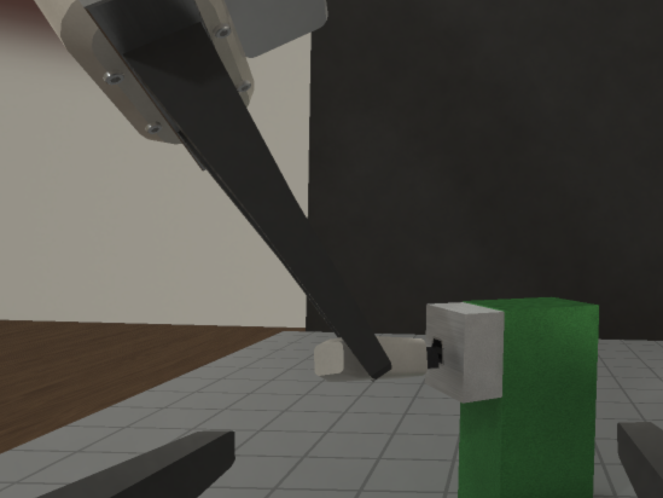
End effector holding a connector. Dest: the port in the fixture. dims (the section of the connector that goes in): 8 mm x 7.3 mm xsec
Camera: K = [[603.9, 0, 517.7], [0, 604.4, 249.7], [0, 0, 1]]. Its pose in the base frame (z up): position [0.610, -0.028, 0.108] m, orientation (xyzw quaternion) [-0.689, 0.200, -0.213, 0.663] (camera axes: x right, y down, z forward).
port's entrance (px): [437, 350]
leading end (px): [429, 358]
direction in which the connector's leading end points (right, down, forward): [0.42, 0.16, 0.89]
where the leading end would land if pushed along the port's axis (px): [440, 357]
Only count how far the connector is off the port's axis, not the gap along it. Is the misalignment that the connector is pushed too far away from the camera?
No
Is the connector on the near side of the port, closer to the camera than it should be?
Yes
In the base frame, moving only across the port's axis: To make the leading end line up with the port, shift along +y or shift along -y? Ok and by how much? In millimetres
2.3 mm +y
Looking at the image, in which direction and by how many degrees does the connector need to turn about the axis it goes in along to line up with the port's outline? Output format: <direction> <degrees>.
clockwise 15.7
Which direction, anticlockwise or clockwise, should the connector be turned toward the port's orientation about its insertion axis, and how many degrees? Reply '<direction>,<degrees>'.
clockwise,15.7
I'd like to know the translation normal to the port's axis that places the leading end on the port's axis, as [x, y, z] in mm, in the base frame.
[0.0, 2.3, 2.1]
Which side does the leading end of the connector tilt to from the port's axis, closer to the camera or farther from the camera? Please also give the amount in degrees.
31.6° farther
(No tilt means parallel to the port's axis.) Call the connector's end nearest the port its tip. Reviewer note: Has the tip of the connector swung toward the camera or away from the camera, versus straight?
The tip has swung 31.6° away from the camera.
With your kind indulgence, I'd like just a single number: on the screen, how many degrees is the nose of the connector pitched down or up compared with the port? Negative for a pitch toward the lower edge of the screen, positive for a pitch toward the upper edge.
-3.4°
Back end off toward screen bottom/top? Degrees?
Toward screen top, 3.4°
